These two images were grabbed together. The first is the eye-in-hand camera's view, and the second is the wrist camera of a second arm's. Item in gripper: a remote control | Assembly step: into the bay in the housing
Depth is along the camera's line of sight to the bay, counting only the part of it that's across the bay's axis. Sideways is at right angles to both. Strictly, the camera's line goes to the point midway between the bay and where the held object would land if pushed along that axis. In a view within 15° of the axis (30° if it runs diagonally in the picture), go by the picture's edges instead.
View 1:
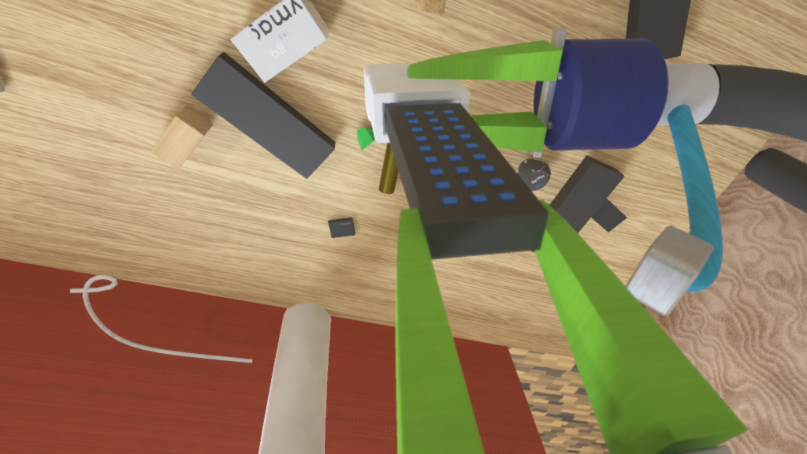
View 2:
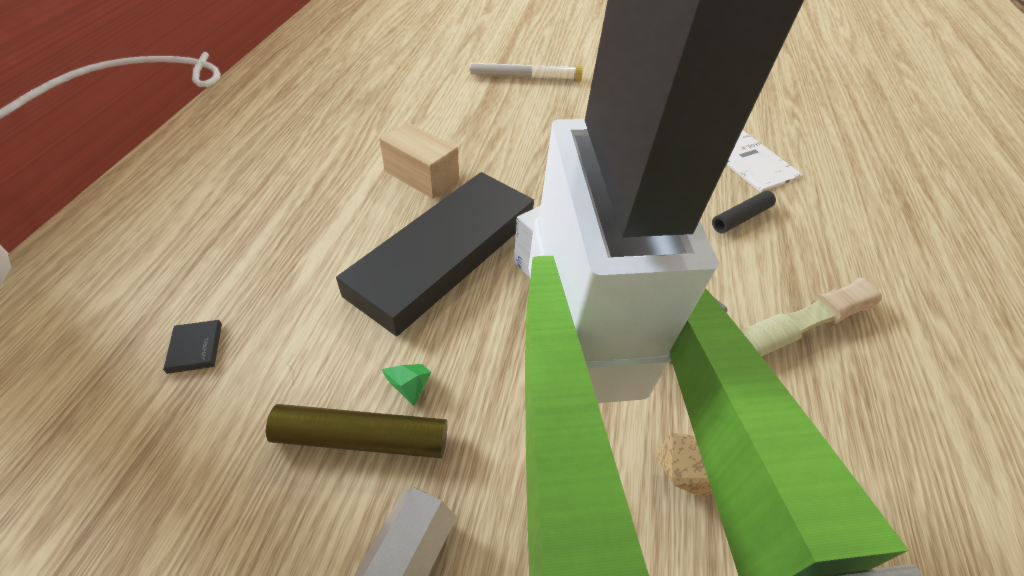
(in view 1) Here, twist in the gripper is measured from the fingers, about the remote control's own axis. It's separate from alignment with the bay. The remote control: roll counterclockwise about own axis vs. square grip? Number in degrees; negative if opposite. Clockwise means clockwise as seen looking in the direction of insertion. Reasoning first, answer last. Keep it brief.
Across its tip, its midline runs from (387, 119) to (458, 116)
Square in the fingers, that would run from (387, 119) to (458, 116)
So it's rolled about 0°
Final answer: 0

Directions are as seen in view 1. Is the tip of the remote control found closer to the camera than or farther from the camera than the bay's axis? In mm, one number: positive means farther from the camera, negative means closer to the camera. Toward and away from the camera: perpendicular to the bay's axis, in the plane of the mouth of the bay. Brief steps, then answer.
View 1: tip at (423, 118), bay at (422, 117)
View 2: tip at (633, 173), bay at (626, 185)
Let g be the gap along the axis, d the offset away from view 1's camera, and s the offset to the right in view 1
s ≈ 0.4 mm
In view 1 it looks 0.8 mm out along the axis: 0.38 g + 0.93 d = 0.8
In view 2 it looks 3.3 mm out along the axis: 0.77 g - 0.51 d - 0.38 s = 3.3
Solving: g = 4.0 mm, d = -0.8 mm
Final answer: -0.8

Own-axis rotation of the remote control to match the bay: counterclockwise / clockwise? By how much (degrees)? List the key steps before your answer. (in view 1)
Across its tip, its midline runs from (387, 119) to (458, 116)
Matched to the bay, that would run from (387, 119) to (458, 116)
So it's rolled about 0°
Final answer: 0°

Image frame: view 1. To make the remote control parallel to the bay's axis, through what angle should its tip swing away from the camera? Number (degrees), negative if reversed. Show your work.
If it were straight, the remote control would be seen about 22° from end-on
It's seen about 22° from end-on
Its back end leans 22 - 22 = 0°
Final answer: 0

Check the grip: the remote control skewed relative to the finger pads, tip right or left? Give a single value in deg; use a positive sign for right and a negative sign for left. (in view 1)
0
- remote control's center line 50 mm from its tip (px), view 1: (441, 151)
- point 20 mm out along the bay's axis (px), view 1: (428, 128)
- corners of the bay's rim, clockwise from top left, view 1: (384, 103), (459, 100), (457, 129), (384, 133)
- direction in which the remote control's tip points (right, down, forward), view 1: [-0.14, -0.56, 0.82]
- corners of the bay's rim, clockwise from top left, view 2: (575, 132), (638, 130), (688, 250), (612, 254)
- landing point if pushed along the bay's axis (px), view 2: (629, 185)
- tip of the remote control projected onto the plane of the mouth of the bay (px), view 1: (422, 115)
